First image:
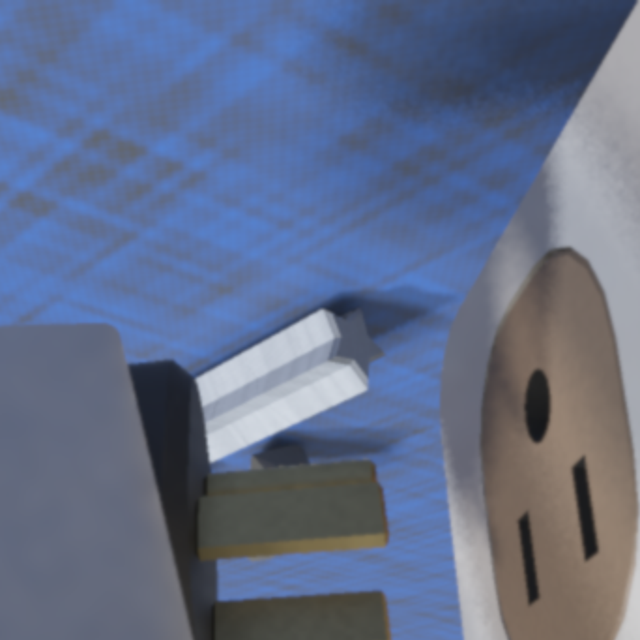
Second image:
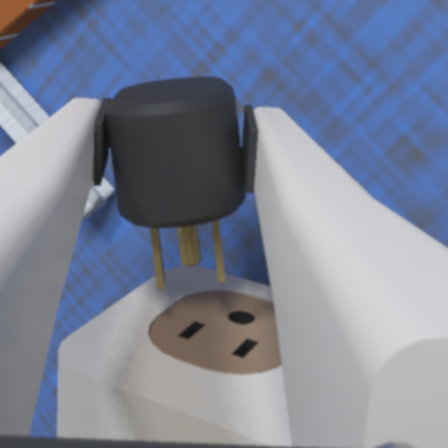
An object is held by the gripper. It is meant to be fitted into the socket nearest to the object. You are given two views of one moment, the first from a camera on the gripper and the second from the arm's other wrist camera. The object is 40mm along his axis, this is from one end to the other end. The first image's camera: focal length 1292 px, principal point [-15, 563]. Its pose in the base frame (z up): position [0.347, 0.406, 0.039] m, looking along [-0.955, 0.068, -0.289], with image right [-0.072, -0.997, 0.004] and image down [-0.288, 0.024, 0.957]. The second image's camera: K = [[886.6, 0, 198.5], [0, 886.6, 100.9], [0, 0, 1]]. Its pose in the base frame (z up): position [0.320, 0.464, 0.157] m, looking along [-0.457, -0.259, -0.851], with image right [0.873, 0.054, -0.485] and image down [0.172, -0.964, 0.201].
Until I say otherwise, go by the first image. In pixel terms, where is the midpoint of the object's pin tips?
[382, 528]

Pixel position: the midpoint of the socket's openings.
[546, 474]

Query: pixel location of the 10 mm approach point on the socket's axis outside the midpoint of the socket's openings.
[419, 477]

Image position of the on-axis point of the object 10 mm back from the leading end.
[265, 537]

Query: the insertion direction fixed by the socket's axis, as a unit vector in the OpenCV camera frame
[1.00, -0.02, -0.07]

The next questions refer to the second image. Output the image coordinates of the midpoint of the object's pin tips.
[191, 272]

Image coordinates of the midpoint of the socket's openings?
[229, 328]

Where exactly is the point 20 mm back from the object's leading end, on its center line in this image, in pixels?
[180, 182]

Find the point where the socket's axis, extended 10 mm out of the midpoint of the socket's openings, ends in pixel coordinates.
[232, 286]

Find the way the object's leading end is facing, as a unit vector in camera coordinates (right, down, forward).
[0.11, 0.98, 0.16]

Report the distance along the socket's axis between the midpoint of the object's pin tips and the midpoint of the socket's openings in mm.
11 mm

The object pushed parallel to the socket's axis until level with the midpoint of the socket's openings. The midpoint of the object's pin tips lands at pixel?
[188, 318]

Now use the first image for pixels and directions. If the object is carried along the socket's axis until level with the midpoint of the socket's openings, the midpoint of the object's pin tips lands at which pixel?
[511, 525]

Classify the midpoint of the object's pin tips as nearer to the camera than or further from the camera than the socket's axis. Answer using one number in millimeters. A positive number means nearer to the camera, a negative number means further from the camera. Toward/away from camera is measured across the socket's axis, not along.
-8

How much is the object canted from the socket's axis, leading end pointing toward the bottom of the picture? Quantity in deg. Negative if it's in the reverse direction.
-3

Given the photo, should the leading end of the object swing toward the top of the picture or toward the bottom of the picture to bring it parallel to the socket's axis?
down

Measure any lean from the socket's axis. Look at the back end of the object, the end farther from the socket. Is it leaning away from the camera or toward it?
Away

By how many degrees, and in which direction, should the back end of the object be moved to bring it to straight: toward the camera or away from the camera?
10°, toward the camera

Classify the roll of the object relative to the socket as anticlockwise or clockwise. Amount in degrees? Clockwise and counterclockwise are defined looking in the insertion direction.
30° anticlockwise
